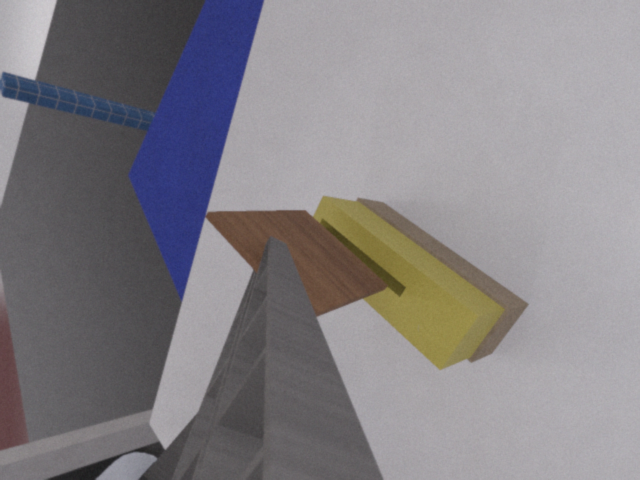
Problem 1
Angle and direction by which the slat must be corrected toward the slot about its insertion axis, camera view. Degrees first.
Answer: 6° counterclockwise

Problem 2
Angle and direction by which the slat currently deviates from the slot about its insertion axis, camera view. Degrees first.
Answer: 6° clockwise

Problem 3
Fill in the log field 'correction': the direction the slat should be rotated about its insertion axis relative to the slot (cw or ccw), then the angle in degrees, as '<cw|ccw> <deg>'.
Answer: ccw 6

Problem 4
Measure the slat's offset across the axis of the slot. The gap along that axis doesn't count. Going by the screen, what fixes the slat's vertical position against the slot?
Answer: Bring it lower

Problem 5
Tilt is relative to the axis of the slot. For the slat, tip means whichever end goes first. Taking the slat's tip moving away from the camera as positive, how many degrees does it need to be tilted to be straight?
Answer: -9°

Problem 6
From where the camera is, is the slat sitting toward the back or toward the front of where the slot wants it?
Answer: back

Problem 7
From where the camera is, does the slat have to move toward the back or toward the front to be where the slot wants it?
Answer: front

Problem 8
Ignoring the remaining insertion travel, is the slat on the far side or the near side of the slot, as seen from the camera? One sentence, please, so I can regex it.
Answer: It is on the far side.

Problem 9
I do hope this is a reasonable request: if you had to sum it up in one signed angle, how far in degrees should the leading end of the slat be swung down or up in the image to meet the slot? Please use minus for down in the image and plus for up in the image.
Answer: -6°

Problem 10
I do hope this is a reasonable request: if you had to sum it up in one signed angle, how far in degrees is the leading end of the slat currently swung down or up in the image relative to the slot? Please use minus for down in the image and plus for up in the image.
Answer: +6°
